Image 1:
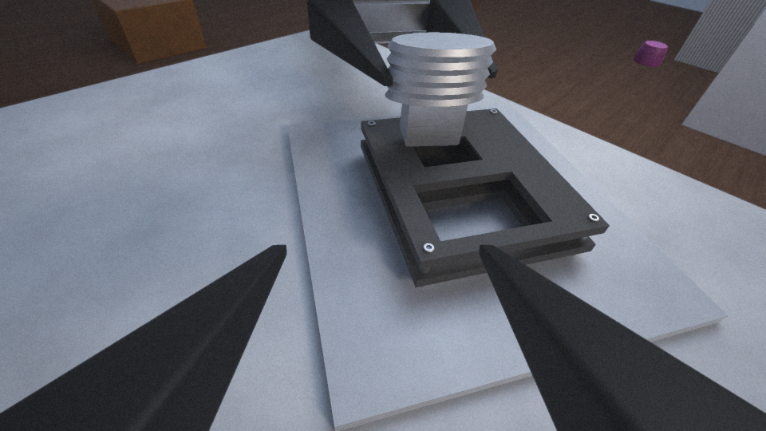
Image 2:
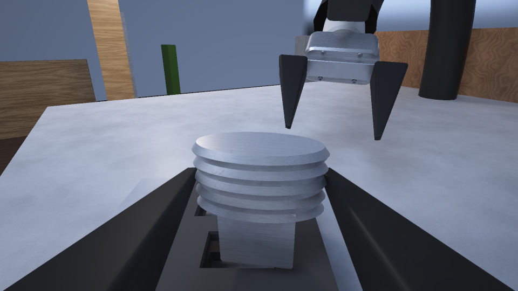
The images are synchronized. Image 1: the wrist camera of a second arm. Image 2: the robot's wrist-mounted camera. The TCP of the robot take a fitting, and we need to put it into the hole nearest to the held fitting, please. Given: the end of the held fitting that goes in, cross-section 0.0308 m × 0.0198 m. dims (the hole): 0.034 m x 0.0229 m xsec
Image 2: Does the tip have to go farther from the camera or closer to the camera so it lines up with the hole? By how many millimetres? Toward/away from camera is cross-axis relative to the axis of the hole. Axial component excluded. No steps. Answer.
Farther, 7 mm
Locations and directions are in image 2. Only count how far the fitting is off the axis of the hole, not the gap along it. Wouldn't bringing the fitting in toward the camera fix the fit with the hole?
No
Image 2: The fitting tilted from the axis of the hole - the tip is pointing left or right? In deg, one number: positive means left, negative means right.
0
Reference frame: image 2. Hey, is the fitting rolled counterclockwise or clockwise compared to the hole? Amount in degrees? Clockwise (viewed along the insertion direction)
Clockwise, 8 degrees
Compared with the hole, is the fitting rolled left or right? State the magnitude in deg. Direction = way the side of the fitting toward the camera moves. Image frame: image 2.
Left, 8 degrees
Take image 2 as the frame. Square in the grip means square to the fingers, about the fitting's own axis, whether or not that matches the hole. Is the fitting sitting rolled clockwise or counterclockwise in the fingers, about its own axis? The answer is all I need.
Clockwise
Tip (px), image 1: (428, 136)
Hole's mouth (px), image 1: (445, 150)
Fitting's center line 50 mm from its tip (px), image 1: (442, 46)
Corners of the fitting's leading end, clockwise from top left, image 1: (401, 129), (448, 128), (457, 145), (406, 146)
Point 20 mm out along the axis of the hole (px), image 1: (452, 120)
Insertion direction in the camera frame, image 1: [-0.05, 0.70, 0.71]
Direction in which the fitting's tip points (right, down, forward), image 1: [-0.05, 0.72, 0.69]
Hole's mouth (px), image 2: (241, 248)
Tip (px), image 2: (259, 249)
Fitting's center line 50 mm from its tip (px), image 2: (258, 149)
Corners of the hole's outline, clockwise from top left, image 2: (210, 232), (274, 232), (277, 266), (201, 266)
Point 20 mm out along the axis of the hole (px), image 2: (240, 213)
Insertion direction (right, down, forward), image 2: [0.00, 0.93, 0.36]
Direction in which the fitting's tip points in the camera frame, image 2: [0.00, 0.92, 0.39]
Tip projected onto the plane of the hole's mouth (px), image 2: (259, 258)
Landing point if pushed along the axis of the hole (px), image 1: (427, 145)
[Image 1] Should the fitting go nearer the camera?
Yes
